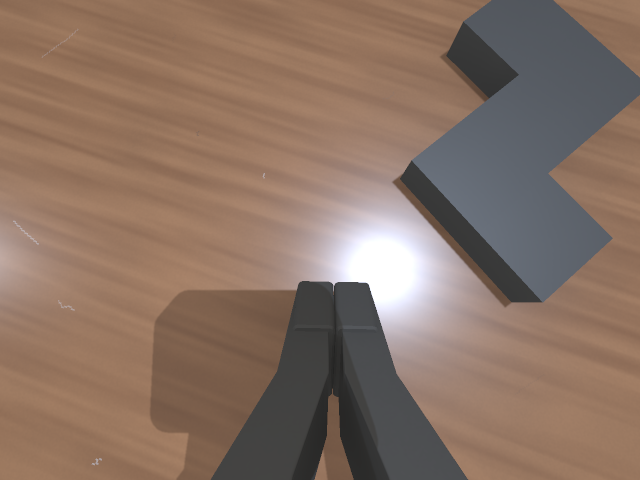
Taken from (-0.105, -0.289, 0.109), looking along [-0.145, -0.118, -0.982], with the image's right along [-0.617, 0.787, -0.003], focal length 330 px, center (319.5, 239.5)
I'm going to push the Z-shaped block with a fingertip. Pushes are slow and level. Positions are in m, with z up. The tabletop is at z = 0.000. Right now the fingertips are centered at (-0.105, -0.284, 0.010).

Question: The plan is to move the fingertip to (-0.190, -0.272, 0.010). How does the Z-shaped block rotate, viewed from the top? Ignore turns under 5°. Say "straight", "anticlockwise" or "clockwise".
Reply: straight

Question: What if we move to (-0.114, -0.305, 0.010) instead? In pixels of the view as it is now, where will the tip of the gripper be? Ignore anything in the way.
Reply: (296, 244)
